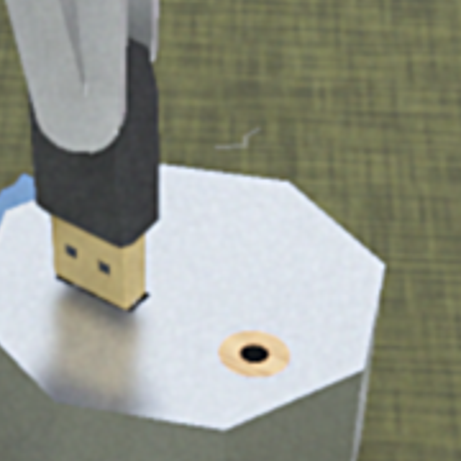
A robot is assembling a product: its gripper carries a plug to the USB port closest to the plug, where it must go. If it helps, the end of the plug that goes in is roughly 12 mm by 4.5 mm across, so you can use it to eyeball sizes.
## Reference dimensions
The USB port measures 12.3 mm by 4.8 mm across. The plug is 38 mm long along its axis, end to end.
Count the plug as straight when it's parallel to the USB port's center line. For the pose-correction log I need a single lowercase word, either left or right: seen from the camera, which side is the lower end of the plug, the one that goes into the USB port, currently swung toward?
right
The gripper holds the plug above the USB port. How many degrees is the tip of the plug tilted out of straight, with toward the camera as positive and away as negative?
-4°
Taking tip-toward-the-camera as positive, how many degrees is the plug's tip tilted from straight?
-4 degrees
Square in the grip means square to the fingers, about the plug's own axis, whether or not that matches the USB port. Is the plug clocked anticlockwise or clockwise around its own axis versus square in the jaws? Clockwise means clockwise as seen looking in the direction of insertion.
clockwise
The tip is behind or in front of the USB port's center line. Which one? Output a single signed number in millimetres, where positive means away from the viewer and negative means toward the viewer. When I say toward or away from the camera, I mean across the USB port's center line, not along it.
-1.6
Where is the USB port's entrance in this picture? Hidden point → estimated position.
(102, 286)
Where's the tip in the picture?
(99, 282)
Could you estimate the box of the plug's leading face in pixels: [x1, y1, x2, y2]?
[52, 253, 147, 311]
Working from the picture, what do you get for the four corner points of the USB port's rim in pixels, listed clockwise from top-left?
(53, 278), (73, 259), (151, 294), (131, 313)
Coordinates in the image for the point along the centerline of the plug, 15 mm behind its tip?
(96, 194)
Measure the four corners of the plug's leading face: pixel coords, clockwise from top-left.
(52, 273), (73, 253), (147, 291), (126, 311)
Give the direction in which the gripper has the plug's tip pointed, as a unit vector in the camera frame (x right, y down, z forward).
[0.08, 0.67, 0.74]
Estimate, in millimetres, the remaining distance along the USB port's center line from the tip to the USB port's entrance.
1.9 mm
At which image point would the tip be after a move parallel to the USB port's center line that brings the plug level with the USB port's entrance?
(99, 293)
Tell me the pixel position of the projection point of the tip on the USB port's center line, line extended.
(102, 274)
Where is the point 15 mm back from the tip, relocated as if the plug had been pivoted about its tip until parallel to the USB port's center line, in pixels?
(102, 188)
